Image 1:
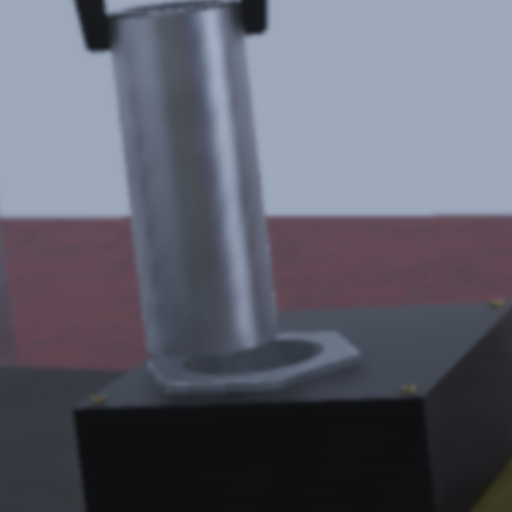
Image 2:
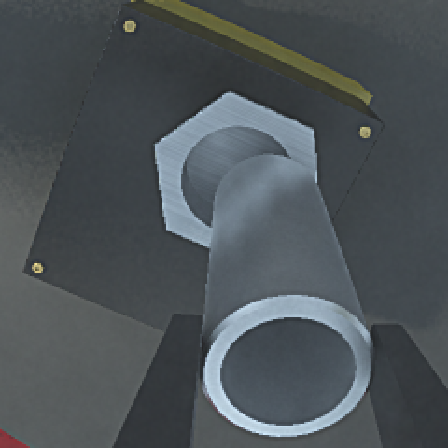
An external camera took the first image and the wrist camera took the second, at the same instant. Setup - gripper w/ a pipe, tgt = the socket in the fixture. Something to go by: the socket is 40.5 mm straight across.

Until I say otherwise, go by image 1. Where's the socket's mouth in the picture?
(253, 356)
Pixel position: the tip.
(213, 340)
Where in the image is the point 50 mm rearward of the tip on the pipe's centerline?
(192, 169)
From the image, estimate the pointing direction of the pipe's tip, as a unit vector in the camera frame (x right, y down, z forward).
[0.10, 0.99, 0.14]
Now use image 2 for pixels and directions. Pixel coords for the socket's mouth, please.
(238, 181)
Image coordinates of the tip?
(268, 206)
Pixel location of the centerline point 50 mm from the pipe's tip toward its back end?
(276, 272)
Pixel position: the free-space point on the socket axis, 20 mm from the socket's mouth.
(238, 202)
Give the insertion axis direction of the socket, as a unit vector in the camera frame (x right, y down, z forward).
[0.05, -0.37, 0.93]
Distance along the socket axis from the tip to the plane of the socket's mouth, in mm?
4.6 mm
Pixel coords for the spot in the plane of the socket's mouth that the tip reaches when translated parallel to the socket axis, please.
(267, 201)
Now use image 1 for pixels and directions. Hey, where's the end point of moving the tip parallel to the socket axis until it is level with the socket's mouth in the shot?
(215, 356)
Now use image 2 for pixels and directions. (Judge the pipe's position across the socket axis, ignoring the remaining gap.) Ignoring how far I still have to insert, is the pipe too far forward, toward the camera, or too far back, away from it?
It's too far back.
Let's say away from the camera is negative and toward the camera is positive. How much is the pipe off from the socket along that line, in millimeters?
-8.1 mm
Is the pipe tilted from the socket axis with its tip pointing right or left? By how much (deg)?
0 degrees
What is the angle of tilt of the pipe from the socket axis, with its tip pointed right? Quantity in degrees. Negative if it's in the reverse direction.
0
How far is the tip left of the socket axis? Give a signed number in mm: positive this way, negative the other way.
-9.8
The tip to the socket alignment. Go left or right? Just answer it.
left
